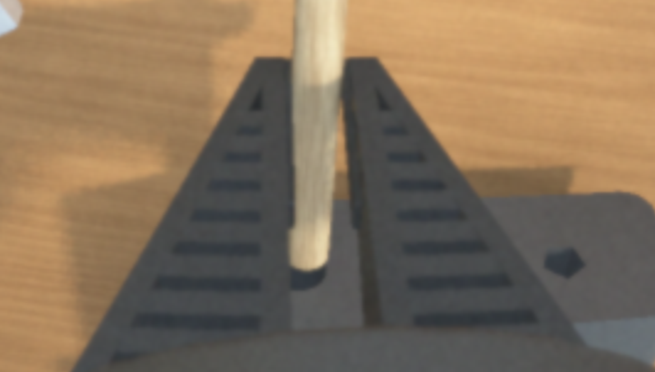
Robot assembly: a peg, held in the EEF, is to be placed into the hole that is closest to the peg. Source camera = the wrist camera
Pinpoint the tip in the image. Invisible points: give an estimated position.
[305, 253]
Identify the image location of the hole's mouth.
[297, 269]
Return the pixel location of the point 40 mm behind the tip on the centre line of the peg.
[317, 60]
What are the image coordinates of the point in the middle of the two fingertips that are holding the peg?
[315, 70]
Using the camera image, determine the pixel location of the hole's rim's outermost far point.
[299, 248]
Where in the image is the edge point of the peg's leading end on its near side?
[305, 269]
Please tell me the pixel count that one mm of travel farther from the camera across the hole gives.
4.6
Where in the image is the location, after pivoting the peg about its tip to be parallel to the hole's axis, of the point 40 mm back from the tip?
[316, 60]
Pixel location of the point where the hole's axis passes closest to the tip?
[298, 264]
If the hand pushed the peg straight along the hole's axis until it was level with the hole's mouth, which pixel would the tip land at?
[305, 258]
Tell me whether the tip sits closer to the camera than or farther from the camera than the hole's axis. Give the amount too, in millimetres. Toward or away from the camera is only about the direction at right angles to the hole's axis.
farther, 2.4 mm
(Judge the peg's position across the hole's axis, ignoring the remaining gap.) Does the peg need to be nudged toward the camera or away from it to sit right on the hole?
Toward it
